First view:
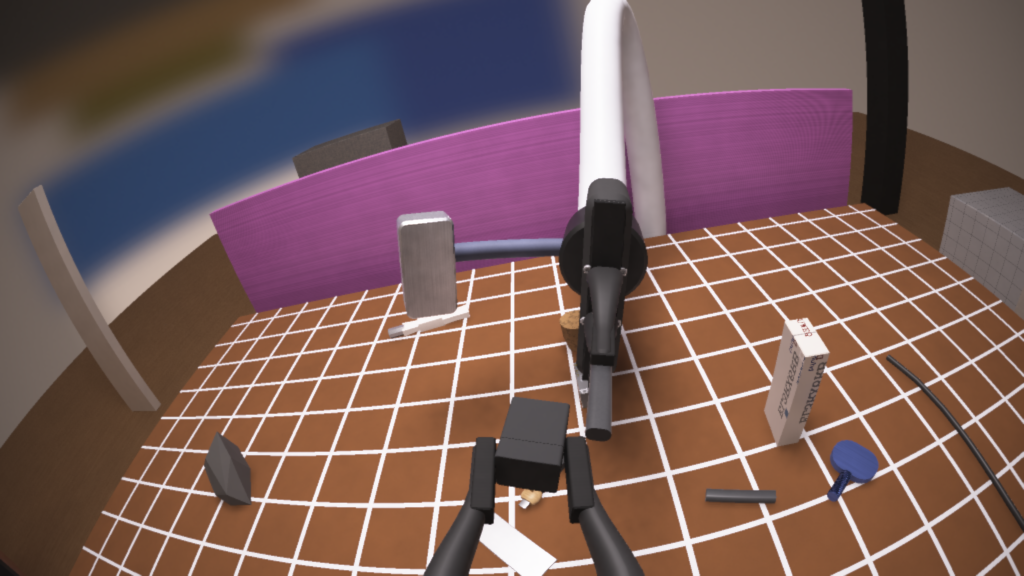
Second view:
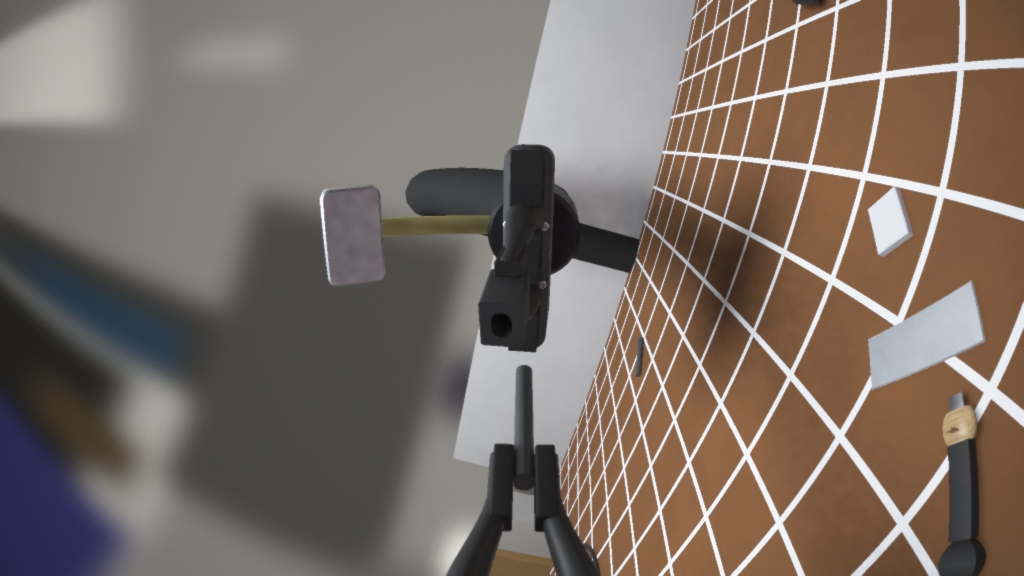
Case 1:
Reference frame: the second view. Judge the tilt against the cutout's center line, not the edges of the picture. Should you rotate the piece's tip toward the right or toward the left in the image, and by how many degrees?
Toward the right, 6°

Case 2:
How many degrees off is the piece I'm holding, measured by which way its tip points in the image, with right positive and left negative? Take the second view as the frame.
-6°

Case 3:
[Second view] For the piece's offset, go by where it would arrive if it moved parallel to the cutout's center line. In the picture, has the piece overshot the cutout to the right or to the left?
It has overshot to the right.

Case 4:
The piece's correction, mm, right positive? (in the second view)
-12.2 mm

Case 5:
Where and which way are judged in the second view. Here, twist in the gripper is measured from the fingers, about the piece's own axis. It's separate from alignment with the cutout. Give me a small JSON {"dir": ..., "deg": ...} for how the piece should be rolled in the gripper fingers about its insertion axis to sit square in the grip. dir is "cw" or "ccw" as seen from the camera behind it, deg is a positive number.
{"dir": "cw", "deg": 3}

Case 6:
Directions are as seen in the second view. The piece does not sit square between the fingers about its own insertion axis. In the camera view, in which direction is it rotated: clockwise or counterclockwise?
Counterclockwise

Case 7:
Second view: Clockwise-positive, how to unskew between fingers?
+3°

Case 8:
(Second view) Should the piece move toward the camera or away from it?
toward

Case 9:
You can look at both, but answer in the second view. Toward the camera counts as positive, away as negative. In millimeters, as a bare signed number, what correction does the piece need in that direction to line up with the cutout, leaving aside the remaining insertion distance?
19.6

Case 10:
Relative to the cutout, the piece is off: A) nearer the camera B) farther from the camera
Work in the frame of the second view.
B
